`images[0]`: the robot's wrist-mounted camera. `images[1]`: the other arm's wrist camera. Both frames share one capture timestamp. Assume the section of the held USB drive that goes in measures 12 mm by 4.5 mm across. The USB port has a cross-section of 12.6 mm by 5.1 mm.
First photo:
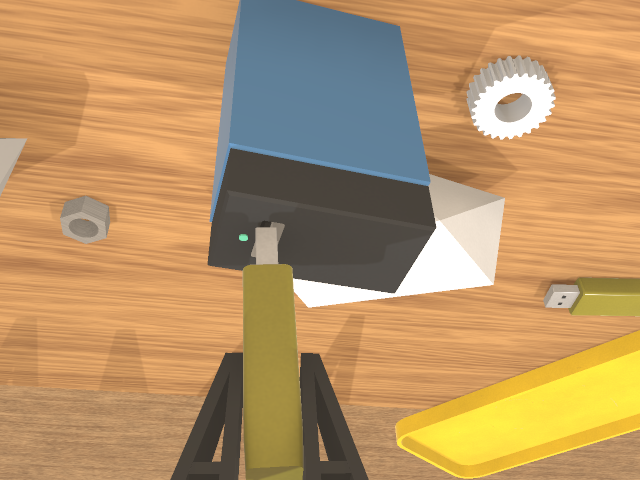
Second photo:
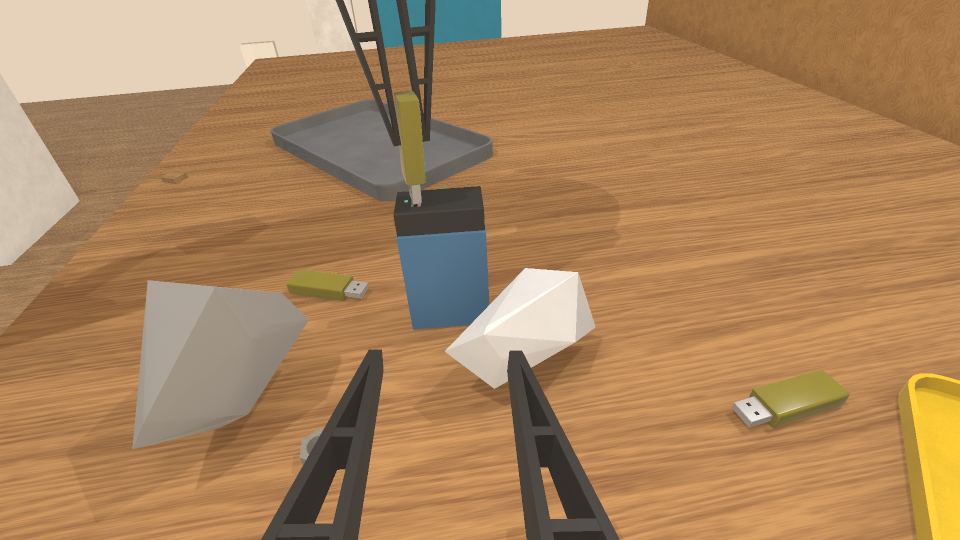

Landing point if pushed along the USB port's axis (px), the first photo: (266, 240)
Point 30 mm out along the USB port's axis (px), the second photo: (408, 147)
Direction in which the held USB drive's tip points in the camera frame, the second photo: [0.00, 0.81, 0.59]
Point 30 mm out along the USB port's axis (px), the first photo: (264, 359)
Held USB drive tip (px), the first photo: (265, 244)
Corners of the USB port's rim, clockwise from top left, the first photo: (262, 220), (285, 224), (272, 259), (250, 256)
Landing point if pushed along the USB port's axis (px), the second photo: (415, 201)
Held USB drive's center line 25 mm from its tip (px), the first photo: (269, 342)
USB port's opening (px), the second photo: (416, 201)
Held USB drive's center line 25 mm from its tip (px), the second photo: (411, 154)
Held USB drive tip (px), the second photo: (415, 199)
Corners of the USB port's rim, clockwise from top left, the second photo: (412, 195), (421, 195), (420, 206), (411, 207)
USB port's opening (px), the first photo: (267, 240)
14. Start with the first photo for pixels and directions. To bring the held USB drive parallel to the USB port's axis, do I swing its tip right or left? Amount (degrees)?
3° right
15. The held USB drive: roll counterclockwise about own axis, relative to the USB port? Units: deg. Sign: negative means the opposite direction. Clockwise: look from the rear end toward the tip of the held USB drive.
+13
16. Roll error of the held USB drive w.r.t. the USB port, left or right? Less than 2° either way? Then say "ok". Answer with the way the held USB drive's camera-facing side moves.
Left
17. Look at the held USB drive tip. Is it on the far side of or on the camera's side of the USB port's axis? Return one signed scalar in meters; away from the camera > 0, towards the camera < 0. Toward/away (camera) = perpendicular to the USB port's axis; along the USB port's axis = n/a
0.0000
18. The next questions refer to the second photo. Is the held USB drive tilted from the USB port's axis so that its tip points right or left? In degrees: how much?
3° left
